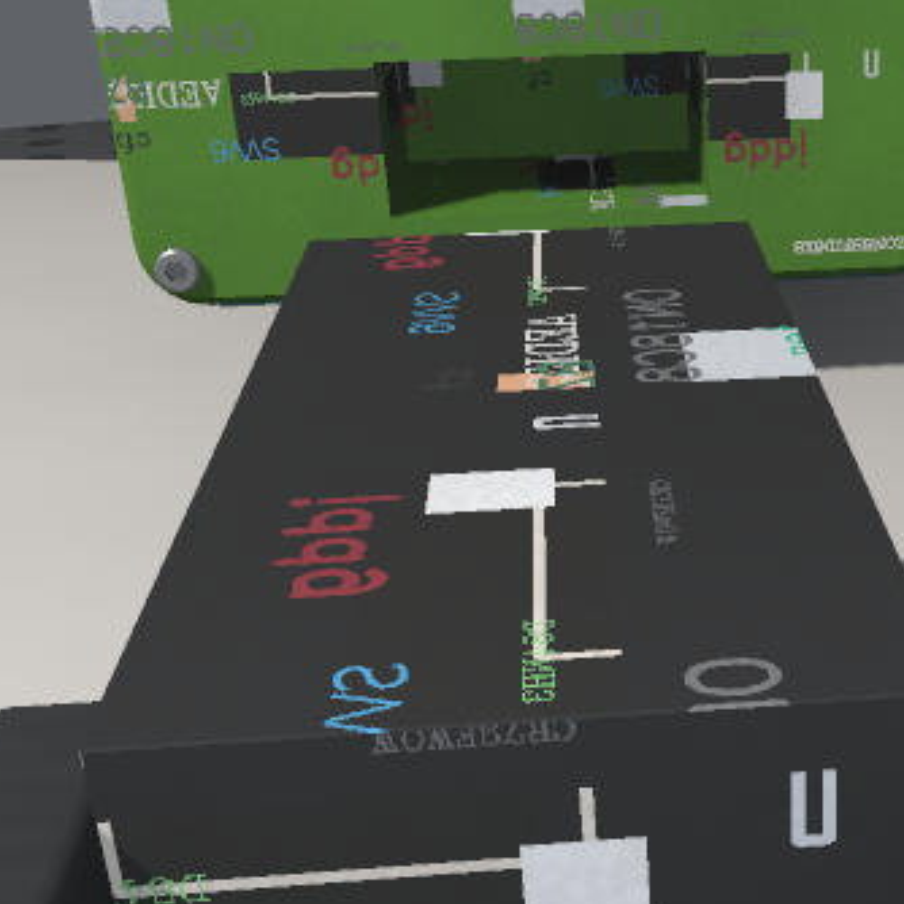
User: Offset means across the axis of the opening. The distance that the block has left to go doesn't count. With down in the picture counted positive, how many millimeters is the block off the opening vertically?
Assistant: 1 mm
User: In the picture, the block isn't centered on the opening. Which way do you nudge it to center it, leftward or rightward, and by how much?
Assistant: Rightward, 1 mm
